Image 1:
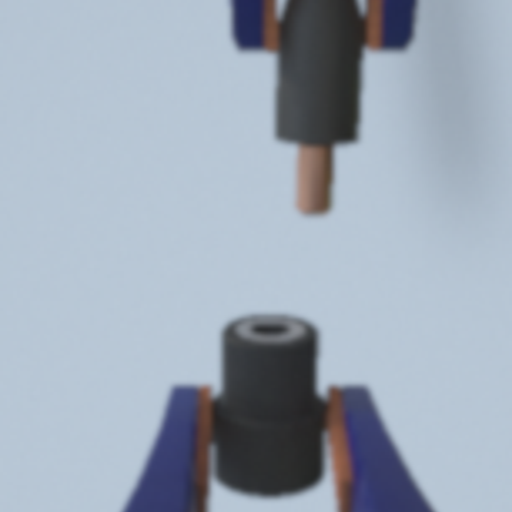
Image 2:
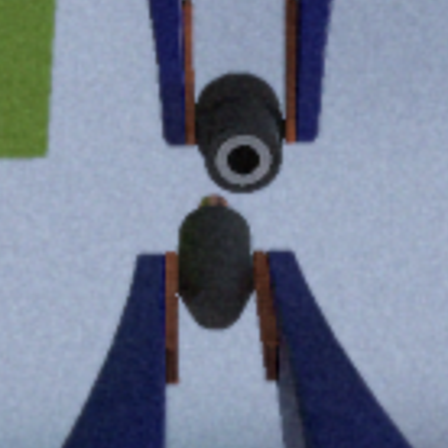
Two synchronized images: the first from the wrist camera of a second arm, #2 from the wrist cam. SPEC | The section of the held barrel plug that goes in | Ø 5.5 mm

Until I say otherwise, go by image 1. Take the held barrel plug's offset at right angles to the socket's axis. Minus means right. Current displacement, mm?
-6.2 mm
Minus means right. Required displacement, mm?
6.2 mm
